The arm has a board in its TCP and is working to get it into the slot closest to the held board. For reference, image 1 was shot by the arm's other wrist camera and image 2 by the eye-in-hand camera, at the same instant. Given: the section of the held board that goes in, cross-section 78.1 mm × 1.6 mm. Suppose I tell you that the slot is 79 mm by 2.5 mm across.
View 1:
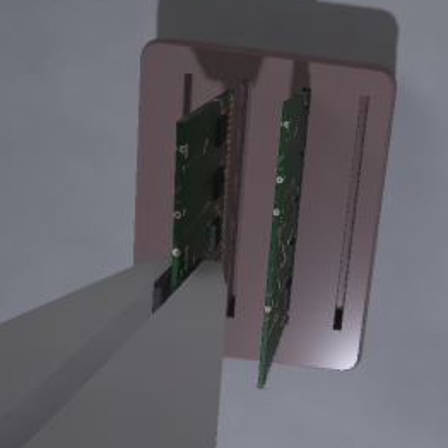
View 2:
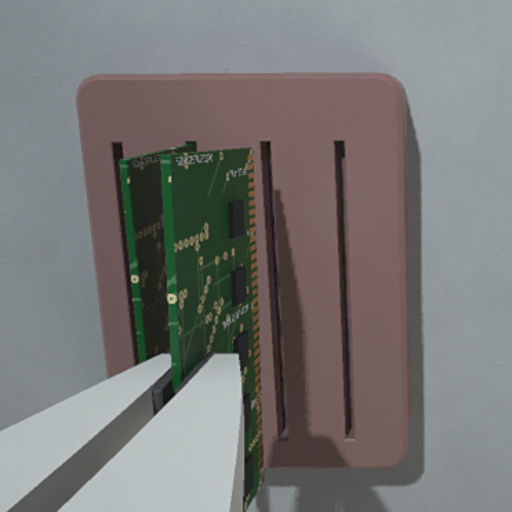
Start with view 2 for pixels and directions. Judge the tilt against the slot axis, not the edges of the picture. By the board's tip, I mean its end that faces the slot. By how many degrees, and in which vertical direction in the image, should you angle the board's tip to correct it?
4° up
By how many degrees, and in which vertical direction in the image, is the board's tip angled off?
4° down
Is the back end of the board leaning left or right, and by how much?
Left, 3°
